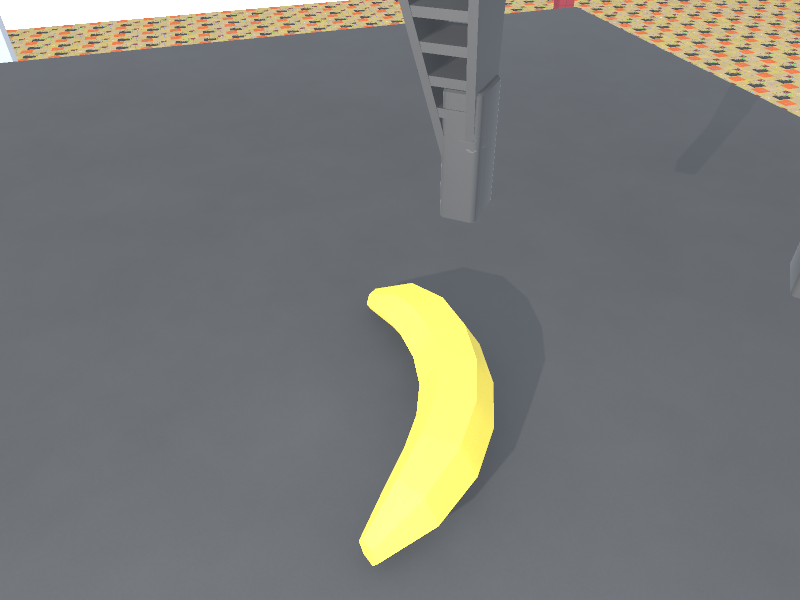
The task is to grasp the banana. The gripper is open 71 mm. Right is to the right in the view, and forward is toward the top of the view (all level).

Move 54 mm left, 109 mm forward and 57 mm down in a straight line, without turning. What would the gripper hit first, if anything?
Nothing
